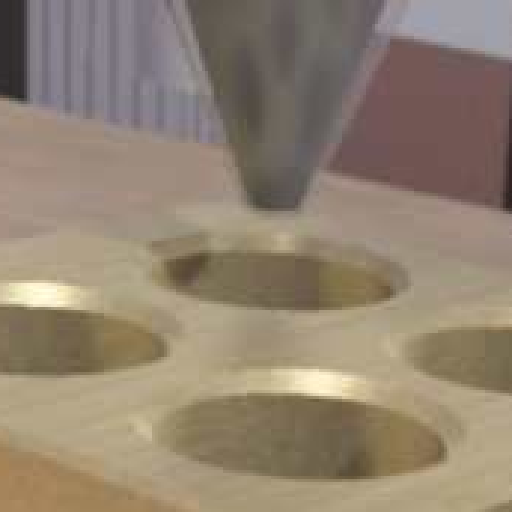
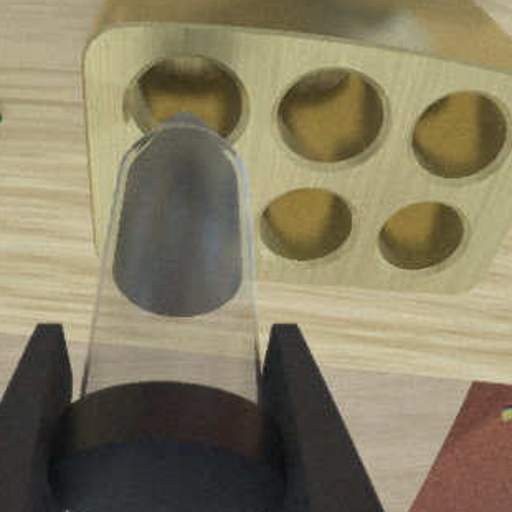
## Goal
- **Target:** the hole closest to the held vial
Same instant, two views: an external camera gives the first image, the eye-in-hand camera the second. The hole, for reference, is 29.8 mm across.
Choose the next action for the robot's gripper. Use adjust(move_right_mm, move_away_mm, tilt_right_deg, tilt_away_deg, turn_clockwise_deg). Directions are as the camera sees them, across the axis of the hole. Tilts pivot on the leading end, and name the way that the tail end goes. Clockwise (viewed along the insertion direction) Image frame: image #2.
adjust(0.2, 0.2, 0, 0, 0)
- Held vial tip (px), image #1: (274, 211)
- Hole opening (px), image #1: (271, 269)
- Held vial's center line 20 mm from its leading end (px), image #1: (280, 43)
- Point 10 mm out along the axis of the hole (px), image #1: (275, 187)
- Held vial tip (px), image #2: (184, 122)
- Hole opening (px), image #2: (186, 110)
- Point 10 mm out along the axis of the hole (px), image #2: (185, 129)
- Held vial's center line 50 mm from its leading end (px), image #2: (178, 256)
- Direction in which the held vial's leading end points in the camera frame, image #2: [0.05, -0.79, 0.61]
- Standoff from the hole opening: 0.7 cm
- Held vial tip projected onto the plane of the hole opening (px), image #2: (185, 109)
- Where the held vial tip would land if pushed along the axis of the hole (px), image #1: (271, 268)
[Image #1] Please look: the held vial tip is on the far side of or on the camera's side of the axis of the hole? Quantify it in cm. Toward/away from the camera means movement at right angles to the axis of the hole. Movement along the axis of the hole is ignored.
0.0 cm
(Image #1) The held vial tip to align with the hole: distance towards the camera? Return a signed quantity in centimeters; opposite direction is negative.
0.0
